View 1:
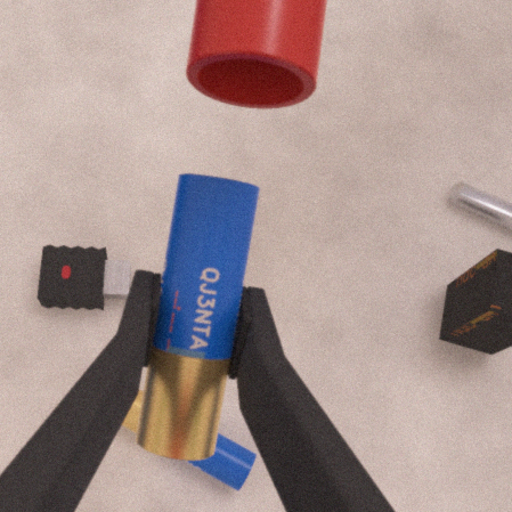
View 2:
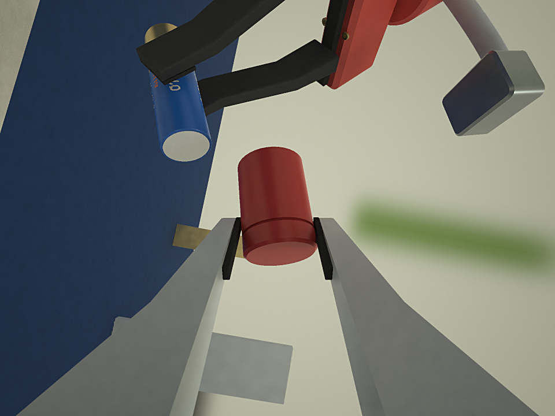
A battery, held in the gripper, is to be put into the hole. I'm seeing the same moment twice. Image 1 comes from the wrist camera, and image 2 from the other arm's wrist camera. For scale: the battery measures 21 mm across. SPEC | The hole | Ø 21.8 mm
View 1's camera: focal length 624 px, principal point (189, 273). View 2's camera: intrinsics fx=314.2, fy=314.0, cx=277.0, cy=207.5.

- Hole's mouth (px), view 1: (249, 83)
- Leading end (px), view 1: (219, 180)
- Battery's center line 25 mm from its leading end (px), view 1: (203, 276)
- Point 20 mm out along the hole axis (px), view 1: (236, 178)
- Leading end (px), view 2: (186, 147)
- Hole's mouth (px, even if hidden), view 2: (270, 166)
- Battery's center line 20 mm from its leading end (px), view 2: (180, 112)
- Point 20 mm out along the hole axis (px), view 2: (265, 129)
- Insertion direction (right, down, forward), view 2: [0.11, 0.88, -0.46]
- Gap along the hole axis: 11.9 mm
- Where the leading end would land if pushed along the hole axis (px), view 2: (186, 170)
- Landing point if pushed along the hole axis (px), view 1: (225, 135)

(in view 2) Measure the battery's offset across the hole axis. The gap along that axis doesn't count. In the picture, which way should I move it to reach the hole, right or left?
right

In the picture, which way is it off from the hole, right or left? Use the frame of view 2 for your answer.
left

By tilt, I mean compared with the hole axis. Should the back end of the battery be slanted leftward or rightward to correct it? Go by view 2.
It should be slanted rightward.
